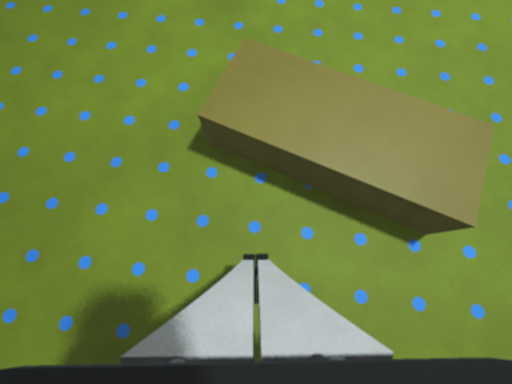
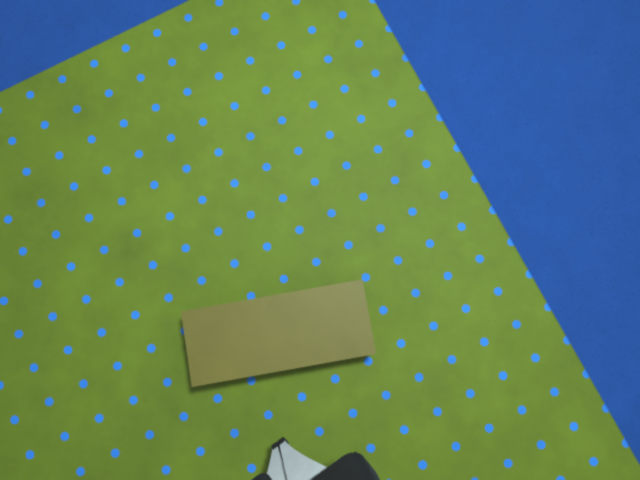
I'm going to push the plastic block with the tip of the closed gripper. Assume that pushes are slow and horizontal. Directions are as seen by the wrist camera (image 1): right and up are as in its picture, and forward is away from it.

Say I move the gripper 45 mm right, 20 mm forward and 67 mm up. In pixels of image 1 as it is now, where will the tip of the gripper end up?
(331, 140)

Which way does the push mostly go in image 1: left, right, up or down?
up

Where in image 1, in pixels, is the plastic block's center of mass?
(334, 135)

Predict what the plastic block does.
It slides along with almost no turn.
